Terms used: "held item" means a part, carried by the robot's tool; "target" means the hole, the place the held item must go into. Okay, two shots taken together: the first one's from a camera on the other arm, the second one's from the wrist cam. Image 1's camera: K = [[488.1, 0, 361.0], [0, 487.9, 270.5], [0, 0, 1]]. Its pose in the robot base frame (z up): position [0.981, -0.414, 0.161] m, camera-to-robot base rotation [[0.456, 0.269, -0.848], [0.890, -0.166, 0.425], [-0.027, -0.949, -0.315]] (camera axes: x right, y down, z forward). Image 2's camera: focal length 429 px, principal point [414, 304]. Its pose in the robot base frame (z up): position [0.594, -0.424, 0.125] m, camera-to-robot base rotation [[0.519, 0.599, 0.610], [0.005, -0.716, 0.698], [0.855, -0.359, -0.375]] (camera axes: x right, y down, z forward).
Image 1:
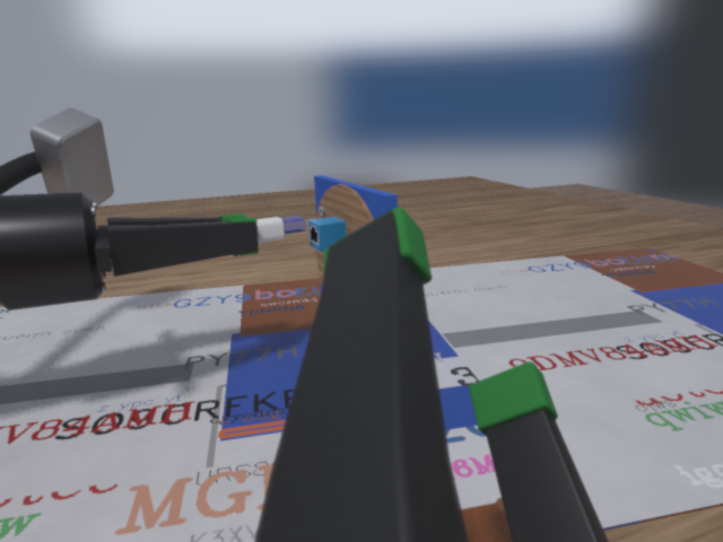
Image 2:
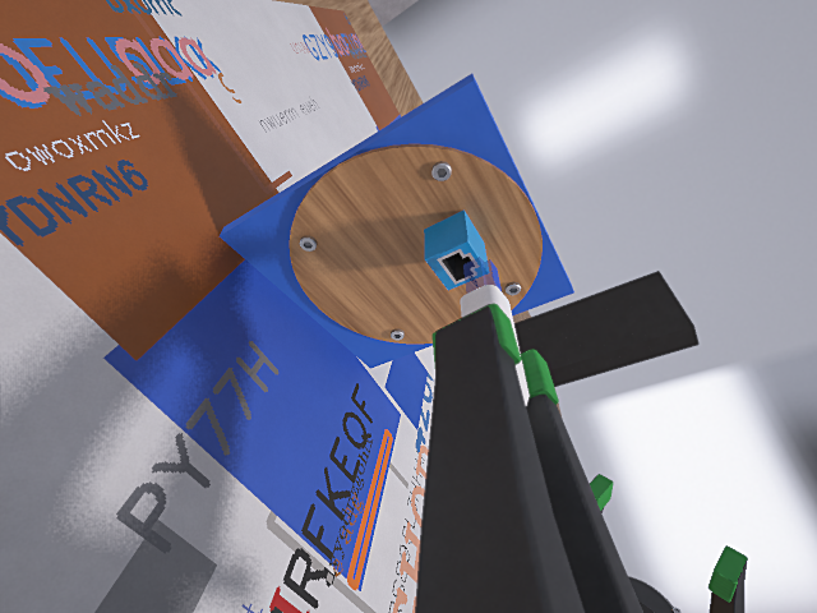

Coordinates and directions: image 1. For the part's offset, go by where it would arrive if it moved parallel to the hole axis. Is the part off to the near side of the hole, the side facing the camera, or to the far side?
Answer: near
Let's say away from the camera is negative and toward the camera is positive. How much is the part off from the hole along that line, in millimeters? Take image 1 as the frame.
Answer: +1.8 mm
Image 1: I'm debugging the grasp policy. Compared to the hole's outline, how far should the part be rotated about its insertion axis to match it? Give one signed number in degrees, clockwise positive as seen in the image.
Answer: 4.7°
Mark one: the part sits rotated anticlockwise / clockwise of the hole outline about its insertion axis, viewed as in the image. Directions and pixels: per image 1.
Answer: anticlockwise
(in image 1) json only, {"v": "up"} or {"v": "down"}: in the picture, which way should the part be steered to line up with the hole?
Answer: {"v": "down"}
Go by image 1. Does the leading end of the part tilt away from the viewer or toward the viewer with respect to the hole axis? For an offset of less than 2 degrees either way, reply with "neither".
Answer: neither
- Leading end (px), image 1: [302, 224]
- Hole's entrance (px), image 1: [313, 236]
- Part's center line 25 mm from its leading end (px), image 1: [265, 230]
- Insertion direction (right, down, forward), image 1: [0.89, -0.17, 0.43]
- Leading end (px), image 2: [479, 270]
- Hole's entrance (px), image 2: [457, 267]
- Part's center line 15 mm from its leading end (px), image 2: [484, 301]
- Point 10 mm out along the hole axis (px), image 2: [459, 285]
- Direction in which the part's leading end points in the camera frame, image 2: [0.00, -0.73, 0.68]
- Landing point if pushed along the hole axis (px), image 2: [477, 257]
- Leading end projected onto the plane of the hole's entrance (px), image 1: [313, 223]
